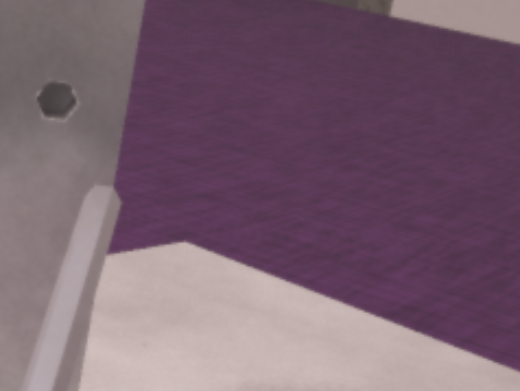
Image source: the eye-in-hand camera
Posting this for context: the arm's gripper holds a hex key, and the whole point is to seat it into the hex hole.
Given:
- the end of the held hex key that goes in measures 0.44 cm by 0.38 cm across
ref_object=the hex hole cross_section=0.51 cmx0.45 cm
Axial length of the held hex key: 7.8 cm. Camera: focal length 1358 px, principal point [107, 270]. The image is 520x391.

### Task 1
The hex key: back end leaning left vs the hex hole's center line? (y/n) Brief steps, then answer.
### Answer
Tip at [103, 198]
30 mm back along its center line: [56, 352]
If it were straight, that would be at [125, 279]
The difference has a component of 68.4 px left
At about 10.23 px/mm, that's 68.4 / 10.23 = 6.7 mm
Its back end leans asin(6.7 / 30) = 13° that way, so its tip points right
Final answer: yes
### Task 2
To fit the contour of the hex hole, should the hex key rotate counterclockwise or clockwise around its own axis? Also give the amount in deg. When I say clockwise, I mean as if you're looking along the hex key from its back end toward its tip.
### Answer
clockwise, 6°
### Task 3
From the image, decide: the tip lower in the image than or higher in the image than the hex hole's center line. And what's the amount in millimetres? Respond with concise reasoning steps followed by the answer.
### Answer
Tip at [103, 198], hex hole at [57, 100]
Gap along the axis ≈ 10.3 mm
Pushed straight in, it lands at [97, 177]
Its miss has a component of 77.1 px down in the image
Scale that way ≈ 7.96 px/mm
Offset = 77.1 / 7.96 = 9.7 mm
Final answer: lower, 9.7 mm
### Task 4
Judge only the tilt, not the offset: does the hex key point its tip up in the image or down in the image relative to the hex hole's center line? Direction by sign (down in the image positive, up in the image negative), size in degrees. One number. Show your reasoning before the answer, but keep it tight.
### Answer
Tip at [103, 198]
30 mm back along its center line: [56, 352]
If it were straight, that would be at [125, 279]
The difference has a component of 77.3 px down in the image
At about 9.63 px/mm, that's 77.3 / 9.63 = 8.0 mm
Its back end leans asin(8.0 / 30) = 15° that way, so its tip points up in the image
Final answer: -15
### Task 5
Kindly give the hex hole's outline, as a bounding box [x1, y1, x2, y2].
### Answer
[37, 81, 76, 119]
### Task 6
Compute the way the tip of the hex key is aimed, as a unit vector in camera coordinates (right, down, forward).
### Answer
[0.15, -0.55, 0.82]
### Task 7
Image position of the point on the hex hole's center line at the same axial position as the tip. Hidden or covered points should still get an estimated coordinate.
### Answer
[60, 118]
